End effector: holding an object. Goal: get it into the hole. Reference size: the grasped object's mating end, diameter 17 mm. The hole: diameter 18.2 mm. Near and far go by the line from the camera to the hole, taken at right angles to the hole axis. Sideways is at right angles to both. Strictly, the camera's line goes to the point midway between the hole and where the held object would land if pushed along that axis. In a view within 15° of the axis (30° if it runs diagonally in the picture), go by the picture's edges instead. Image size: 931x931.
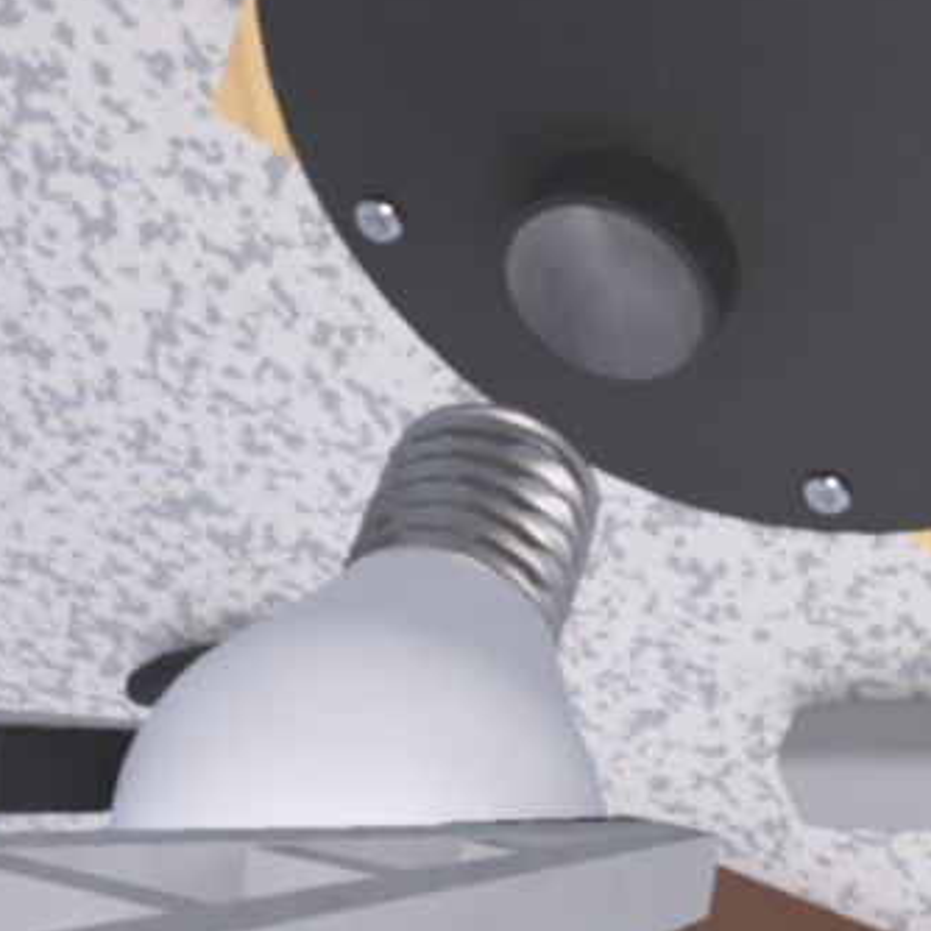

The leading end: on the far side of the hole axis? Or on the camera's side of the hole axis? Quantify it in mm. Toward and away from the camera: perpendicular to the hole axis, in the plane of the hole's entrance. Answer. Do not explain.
camera's side, 5 mm

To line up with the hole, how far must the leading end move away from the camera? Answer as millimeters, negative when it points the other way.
5

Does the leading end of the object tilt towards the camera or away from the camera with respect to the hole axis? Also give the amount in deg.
away, 5.9°

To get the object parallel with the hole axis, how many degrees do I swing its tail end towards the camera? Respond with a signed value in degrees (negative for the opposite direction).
-5.9
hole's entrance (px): (604, 295)
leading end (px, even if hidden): (497, 482)
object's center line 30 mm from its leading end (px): (391, 771)
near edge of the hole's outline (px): (643, 226)
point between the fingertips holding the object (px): (417, 813)
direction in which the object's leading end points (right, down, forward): [0.17, -0.74, 0.65]
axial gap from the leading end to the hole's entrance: 28 mm
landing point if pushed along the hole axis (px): (622, 261)
